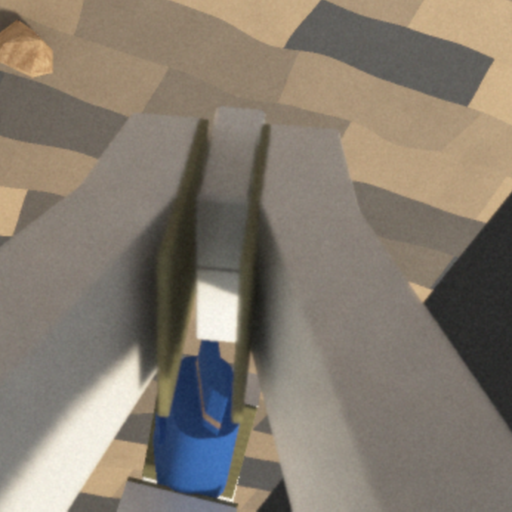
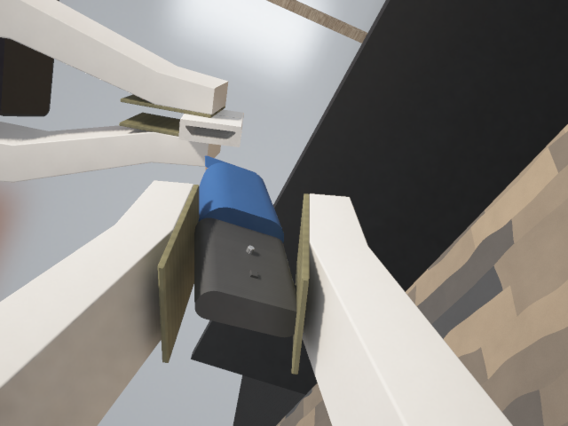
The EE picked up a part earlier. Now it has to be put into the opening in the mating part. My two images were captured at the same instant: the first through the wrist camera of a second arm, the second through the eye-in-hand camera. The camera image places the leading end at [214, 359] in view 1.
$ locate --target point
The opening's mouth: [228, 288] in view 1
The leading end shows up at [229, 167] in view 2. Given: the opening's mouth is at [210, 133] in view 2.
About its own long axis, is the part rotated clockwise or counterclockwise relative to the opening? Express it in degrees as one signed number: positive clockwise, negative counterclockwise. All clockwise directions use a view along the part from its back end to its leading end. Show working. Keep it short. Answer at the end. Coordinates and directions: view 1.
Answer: Across its leading end, its midline runs from [206, 359] to [221, 358]
Matched to the opening, that would run from [206, 358] to [221, 360]
So it's rolled about 15° clockwise
=> 15

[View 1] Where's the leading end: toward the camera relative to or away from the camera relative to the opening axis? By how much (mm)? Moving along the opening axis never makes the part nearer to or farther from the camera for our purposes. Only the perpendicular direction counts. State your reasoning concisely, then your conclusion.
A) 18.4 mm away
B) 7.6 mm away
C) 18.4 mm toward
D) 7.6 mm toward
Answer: View 1: leading end at [214, 359], opening at [228, 288]
View 2: leading end at [229, 167], opening at [210, 133]
Let g be the gap along the axis, d the offset away from view 1's camera, and s the offset to the right in view 1
s ≈ -1.9 mm
In view 1 it looks 11.2 mm out along the axis: 0.69 g - 0.72 d - 0.01 s = 11.2
In view 2 it looks 7.8 mm across the axis (right is positive): 0.99 d - 0.14 s = 7.8
Solving: g = 24.1 mm, d = 7.6 mm
=> B

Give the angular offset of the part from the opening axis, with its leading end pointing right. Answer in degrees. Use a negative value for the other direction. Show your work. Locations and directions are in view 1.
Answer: Leading end at [214, 359]
30 mm back along its center line: [192, 445]
If it were straight, that would be at [212, 467]
The difference has a component of 20.6 px left
At about 5.53 px/mm, that's 20.6 / 5.53 = 3.7 mm
Its back end leans asin(3.7 / 30) = 7° that way, so its leading end points right
=> 7

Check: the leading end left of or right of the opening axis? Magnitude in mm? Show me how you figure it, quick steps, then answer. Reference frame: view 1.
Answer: Leading end at [214, 359], opening at [228, 288]
Gap along the axis ≈ 24.1 mm
Pushed straight in, it lands at [215, 249]
Its miss has a component of 13.9 px left
Scale that way ≈ 7.18 px/mm
Offset = 13.9 / 7.18 = 1.9 mm
=> 1.9 mm left

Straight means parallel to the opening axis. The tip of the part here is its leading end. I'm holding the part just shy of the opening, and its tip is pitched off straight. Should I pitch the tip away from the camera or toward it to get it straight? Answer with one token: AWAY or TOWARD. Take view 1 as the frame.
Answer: AWAY

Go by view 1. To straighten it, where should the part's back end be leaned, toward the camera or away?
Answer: It should be leaned toward the camera.
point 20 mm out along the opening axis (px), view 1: [226, 381]
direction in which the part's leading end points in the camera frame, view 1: [0.18, -0.69, -0.70]
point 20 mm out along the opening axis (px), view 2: [204, 150]
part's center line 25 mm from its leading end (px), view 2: [236, 215]
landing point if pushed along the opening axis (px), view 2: [233, 145]

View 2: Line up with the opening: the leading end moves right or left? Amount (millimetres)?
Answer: 6.8 mm left

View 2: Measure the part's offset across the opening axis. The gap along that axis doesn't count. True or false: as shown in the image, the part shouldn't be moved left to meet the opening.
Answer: False
